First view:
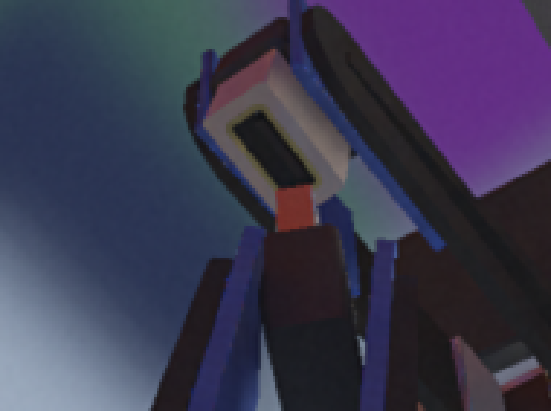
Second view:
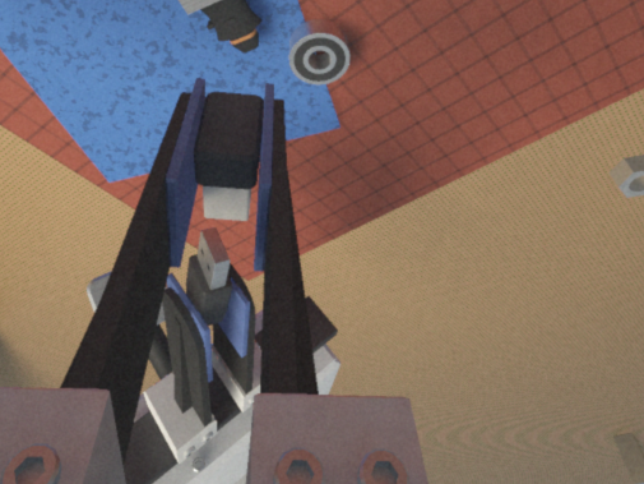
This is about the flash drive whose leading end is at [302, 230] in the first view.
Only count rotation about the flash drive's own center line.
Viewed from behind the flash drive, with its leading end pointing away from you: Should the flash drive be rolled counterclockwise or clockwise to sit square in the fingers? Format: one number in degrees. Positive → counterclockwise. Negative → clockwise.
-13
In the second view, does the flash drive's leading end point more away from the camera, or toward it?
Toward
